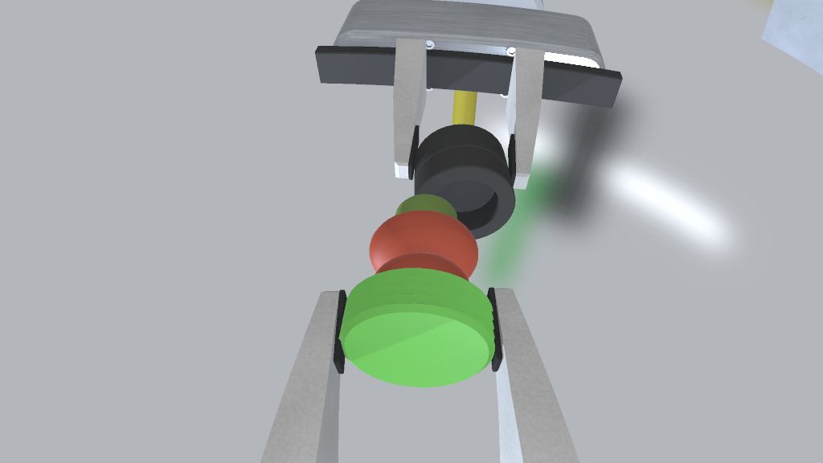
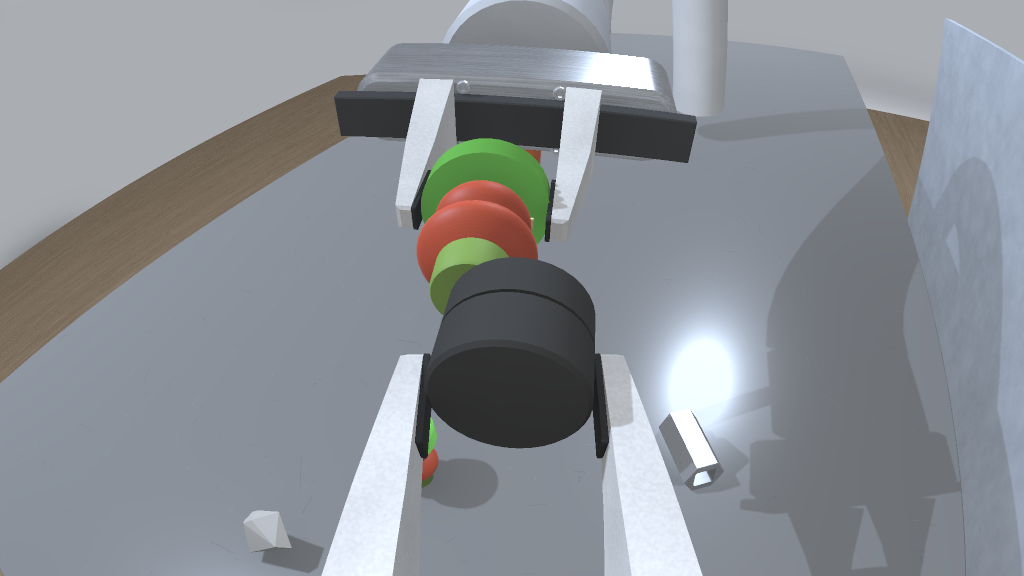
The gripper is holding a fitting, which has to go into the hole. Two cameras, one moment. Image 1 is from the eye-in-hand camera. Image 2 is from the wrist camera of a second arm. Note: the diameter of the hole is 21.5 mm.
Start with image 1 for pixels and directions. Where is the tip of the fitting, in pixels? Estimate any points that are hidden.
(426, 217)
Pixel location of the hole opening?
(465, 206)
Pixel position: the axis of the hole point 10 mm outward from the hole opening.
(468, 229)
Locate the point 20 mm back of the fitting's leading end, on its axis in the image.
(422, 266)
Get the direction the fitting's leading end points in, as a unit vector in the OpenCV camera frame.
[0.07, -0.69, 0.72]
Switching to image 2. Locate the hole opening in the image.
(521, 315)
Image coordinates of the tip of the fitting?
(469, 296)
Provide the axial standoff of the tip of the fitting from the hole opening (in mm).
5 mm
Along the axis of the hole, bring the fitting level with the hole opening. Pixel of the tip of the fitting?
(464, 312)
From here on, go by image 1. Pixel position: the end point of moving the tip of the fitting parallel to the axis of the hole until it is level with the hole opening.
(426, 205)
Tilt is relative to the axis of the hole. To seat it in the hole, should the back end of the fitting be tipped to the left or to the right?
right
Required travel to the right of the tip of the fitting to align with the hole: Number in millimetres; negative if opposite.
12
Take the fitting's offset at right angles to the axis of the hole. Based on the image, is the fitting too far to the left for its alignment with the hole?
Yes
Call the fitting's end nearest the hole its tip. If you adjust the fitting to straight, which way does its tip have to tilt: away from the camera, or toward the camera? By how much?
Toward the camera, 2 degrees
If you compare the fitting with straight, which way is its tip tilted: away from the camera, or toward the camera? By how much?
Away from the camera, 2 degrees
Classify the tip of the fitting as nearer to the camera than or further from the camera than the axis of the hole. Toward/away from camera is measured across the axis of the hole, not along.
Nearer
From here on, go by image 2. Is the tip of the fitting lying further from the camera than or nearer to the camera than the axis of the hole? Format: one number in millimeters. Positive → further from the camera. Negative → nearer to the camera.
3
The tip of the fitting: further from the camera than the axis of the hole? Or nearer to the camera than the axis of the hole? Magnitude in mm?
Further, 3 mm
